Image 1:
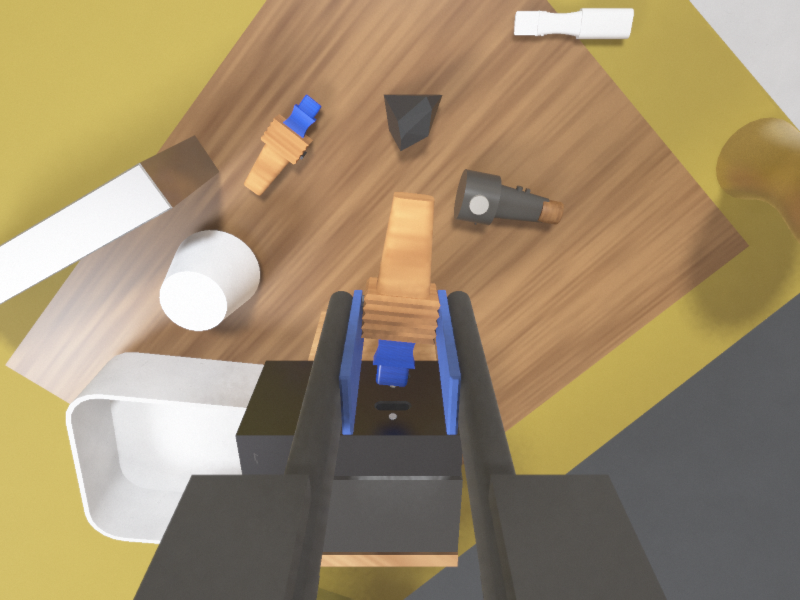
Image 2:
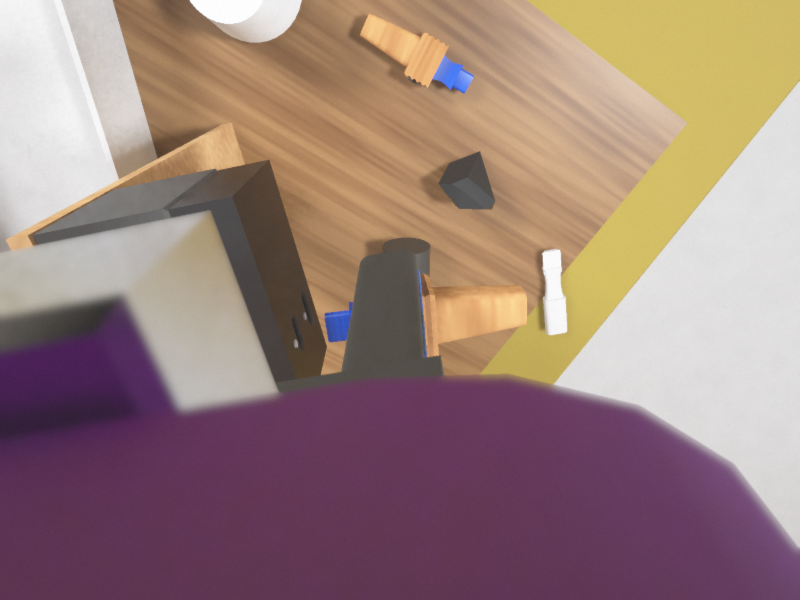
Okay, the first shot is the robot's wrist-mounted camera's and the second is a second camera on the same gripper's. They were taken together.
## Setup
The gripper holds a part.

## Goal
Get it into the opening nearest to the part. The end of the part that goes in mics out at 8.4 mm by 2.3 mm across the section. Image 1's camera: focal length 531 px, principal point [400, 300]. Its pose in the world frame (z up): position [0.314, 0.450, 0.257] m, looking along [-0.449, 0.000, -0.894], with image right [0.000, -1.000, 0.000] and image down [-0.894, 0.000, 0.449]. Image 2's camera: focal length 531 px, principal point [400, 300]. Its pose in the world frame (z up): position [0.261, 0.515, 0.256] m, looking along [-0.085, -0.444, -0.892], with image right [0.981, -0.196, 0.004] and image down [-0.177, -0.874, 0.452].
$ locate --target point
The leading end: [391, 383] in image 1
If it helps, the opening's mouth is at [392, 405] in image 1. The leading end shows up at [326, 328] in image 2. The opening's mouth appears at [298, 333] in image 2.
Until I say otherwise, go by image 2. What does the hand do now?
Swing the part's rear end 3 deg toward the top of the picture and 7 deg nearer to the camera, pivoting on its leading end. Then slide it straight in.
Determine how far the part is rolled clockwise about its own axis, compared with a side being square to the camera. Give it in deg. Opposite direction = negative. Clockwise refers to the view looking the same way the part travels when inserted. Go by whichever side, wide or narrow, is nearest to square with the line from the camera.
-29
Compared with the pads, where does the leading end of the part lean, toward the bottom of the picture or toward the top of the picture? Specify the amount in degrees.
6 deg up
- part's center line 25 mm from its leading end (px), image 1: [401, 297]
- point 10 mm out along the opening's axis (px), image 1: [392, 375]
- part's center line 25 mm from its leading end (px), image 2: [424, 316]
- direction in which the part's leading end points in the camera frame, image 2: [-0.99, 0.12, -0.04]
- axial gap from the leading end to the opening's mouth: 7.6 mm
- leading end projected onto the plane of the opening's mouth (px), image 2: [297, 333]
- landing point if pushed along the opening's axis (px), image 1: [391, 406]
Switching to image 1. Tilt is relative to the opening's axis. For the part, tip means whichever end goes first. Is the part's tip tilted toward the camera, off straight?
Yes.
